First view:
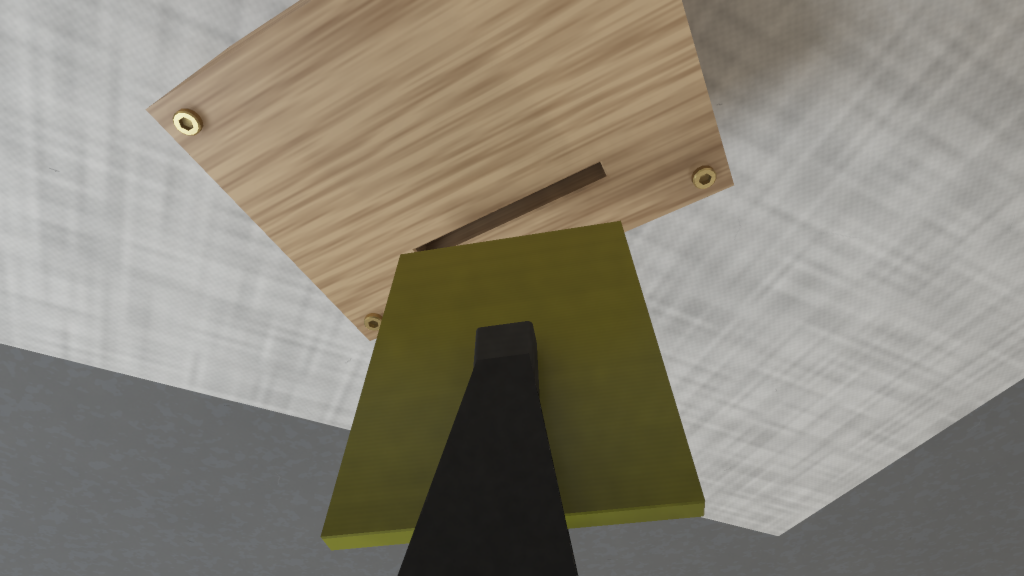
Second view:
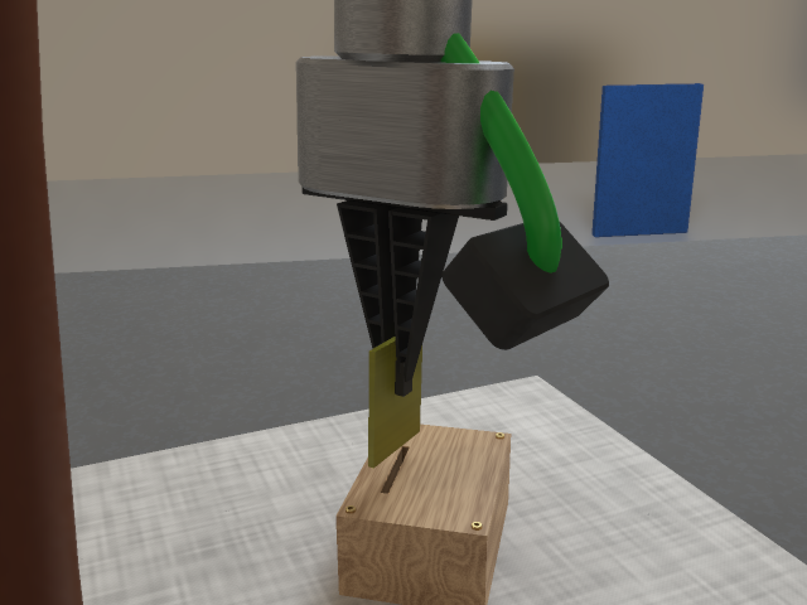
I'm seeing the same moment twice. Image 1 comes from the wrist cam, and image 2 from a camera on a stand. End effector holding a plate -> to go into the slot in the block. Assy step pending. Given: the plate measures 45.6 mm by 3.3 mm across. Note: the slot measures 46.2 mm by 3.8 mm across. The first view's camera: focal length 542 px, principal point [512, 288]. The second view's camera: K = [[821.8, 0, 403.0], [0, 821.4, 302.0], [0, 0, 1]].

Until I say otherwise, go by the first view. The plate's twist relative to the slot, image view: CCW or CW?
CW
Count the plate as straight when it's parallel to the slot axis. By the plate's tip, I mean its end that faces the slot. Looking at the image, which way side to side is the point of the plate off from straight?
Right
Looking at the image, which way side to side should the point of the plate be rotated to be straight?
Left
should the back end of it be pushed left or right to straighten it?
right
